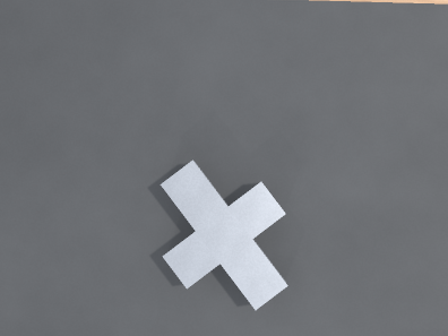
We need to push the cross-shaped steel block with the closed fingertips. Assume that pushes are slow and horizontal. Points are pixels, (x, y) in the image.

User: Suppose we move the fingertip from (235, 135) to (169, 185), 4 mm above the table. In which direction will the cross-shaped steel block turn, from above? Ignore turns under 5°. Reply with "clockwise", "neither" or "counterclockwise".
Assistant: counterclockwise
